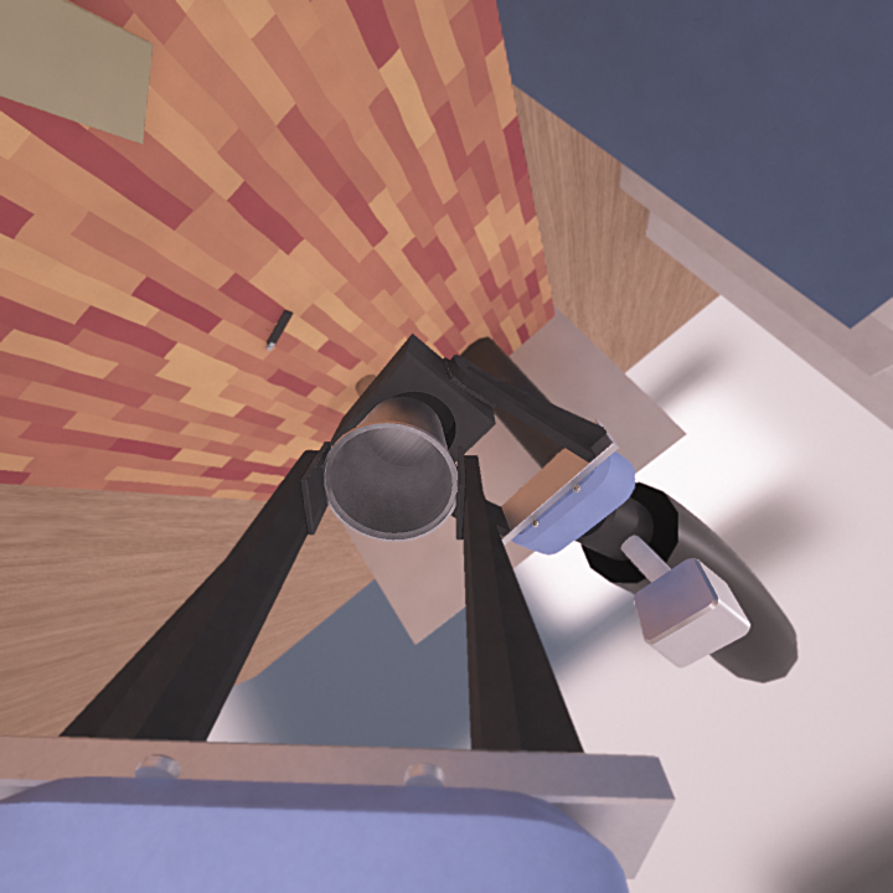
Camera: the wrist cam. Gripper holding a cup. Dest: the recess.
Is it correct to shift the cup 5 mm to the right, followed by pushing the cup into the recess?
No. Tilt the cup's back end 4 deg away from the viewer, pivoting on its leading end. Then make that move, and slide it straight in.
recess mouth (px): (415, 429)
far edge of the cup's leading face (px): (397, 466)
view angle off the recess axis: 28 deg
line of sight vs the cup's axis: 25 deg
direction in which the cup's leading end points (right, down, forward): [0.01, -0.44, 0.90]
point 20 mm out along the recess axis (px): (411, 451)
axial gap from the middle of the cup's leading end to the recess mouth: 7 mm
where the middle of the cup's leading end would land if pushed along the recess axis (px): (405, 426)
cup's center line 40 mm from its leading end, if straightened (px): (392, 486)
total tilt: 4 deg
